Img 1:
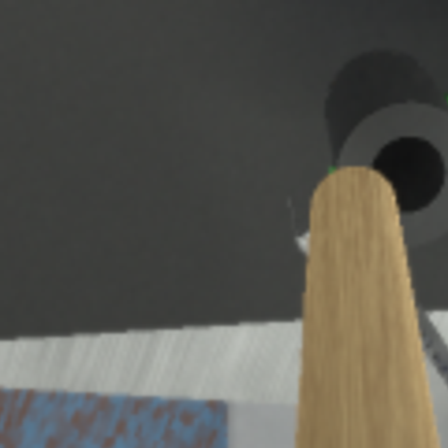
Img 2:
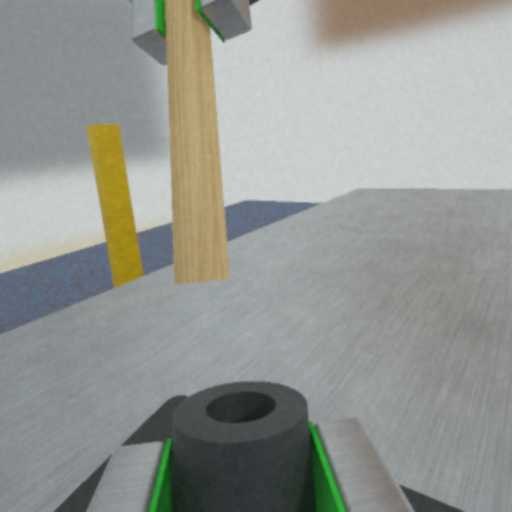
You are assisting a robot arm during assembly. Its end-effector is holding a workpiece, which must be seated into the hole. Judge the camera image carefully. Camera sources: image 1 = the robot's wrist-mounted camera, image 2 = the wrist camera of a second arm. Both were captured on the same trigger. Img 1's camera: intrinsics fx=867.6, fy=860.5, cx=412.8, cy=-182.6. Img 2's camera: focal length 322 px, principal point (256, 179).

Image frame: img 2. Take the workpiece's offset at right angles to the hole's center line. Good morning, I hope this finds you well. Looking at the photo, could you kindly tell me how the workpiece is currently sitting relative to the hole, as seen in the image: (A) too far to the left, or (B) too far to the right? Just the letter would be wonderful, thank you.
A

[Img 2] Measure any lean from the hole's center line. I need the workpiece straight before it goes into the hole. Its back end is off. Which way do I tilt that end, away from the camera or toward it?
Toward the camera.

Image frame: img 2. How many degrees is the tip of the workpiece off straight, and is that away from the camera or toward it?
2.2°, toward the camera

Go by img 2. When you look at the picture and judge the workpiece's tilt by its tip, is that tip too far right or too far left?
The tip is too far right.

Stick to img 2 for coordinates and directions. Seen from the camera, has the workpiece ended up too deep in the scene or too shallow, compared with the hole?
Too deep

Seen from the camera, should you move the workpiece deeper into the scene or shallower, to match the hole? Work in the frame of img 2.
Shallower
